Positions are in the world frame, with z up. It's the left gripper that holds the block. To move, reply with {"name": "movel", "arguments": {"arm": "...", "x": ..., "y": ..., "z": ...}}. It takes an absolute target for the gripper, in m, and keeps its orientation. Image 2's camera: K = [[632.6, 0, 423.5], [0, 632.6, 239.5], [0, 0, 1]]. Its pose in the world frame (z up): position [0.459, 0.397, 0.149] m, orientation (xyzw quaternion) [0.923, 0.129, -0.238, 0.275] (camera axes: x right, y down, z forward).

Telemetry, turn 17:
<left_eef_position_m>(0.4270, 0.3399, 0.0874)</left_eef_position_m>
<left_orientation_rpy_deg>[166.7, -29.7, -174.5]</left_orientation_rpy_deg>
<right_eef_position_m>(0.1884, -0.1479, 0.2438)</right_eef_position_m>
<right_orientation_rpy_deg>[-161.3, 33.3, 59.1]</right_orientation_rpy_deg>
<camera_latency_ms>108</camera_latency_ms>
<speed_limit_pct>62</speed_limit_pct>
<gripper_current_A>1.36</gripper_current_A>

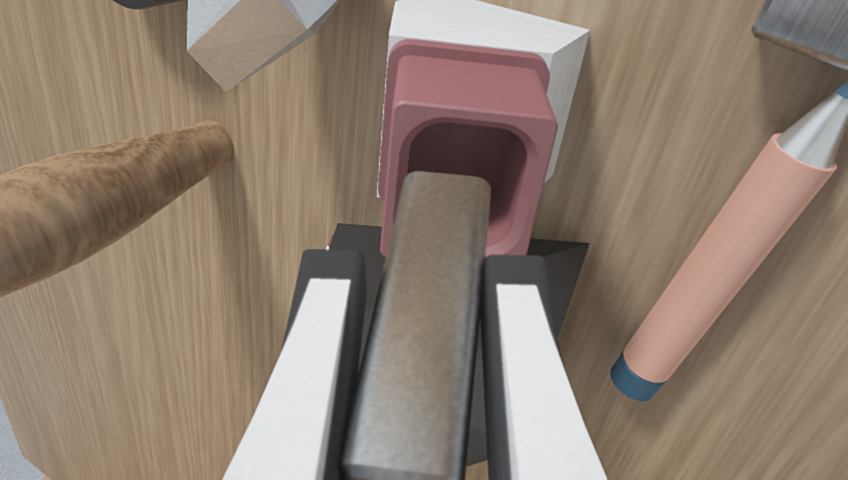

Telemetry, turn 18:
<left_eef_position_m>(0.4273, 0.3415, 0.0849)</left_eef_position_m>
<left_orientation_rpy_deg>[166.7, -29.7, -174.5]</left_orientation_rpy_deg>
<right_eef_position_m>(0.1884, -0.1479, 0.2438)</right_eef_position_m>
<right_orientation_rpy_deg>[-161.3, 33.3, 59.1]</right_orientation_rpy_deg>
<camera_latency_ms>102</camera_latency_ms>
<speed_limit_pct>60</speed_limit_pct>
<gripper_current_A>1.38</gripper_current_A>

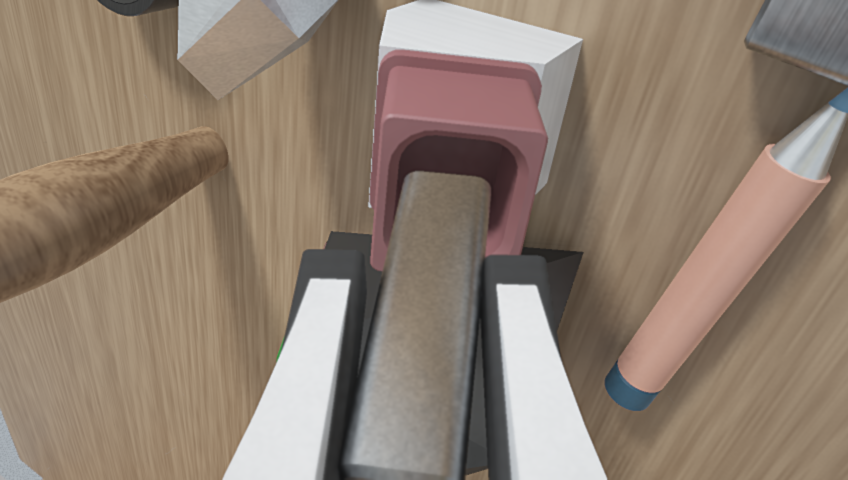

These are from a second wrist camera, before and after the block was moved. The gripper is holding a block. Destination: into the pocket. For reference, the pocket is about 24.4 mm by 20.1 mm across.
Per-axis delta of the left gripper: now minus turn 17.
(0.0003, 0.0016, -0.0025)
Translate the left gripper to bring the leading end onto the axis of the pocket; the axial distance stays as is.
{"name": "movel", "arguments": {"arm": "left", "x": 0.4287, "y": 0.3395, "z": 0.0841}}
